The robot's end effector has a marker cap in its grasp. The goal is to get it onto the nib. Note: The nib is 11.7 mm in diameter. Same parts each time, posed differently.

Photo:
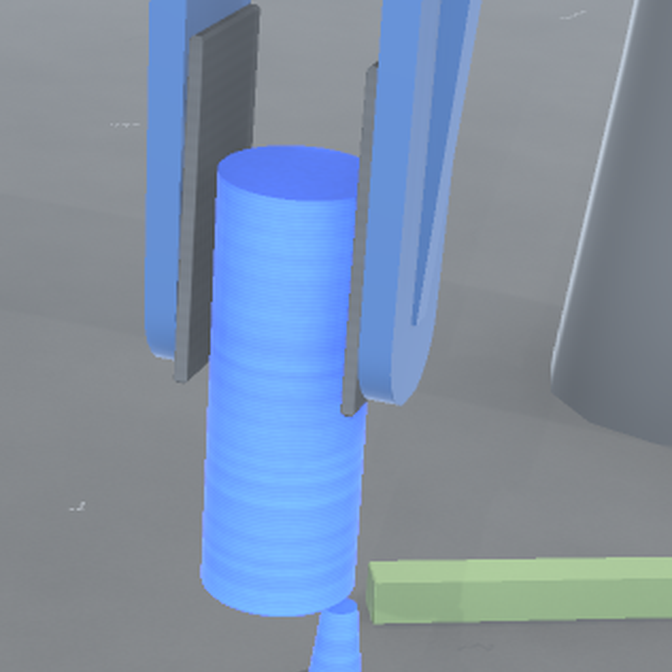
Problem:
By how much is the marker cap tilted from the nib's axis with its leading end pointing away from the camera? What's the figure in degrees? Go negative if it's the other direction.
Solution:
+1
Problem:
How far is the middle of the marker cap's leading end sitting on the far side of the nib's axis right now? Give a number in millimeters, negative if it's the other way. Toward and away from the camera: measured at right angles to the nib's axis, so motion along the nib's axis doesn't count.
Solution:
+0.6
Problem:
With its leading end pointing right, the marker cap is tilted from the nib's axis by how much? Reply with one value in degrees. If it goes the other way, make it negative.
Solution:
0
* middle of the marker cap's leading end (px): (278, 579)
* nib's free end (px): (340, 605)
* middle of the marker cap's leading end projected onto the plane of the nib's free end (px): (276, 599)
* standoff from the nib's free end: 2.2 mm

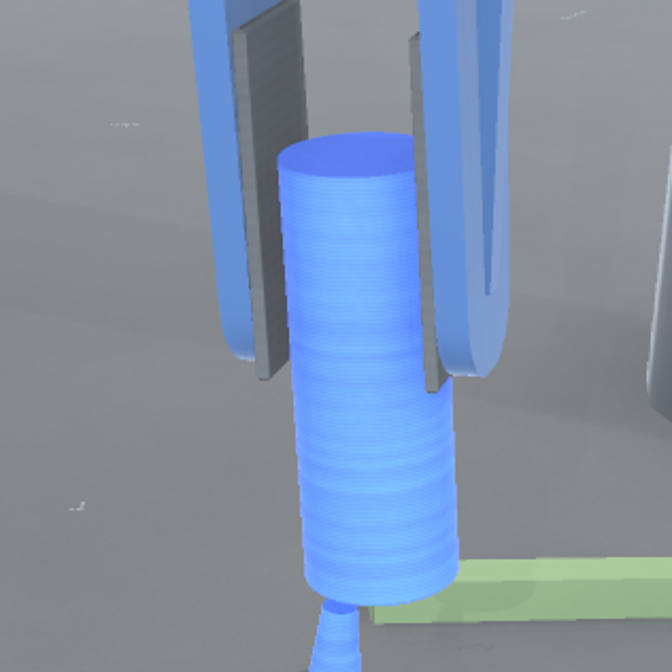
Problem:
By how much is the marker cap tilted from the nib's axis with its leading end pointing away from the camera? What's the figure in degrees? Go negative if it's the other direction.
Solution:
-2
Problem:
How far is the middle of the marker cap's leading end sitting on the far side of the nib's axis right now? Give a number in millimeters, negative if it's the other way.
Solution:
-0.9
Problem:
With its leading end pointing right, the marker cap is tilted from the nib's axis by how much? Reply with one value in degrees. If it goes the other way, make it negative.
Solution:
+7
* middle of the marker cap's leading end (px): (382, 572)
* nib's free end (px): (340, 605)
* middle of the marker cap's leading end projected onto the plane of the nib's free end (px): (379, 612)
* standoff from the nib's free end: 4.6 mm

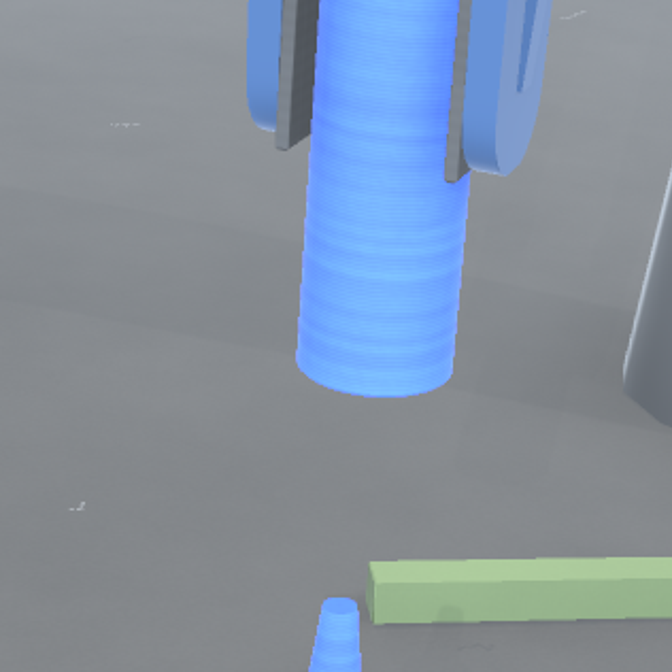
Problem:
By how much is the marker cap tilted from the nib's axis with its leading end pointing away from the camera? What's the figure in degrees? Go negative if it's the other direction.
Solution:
0
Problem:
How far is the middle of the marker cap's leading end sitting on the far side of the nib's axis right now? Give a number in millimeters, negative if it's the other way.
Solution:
+4.4
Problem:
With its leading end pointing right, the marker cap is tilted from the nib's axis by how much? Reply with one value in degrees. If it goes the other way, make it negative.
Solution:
0
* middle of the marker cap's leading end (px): (374, 366)
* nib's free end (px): (340, 605)
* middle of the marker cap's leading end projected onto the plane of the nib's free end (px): (357, 586)
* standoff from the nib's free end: 24.6 mm
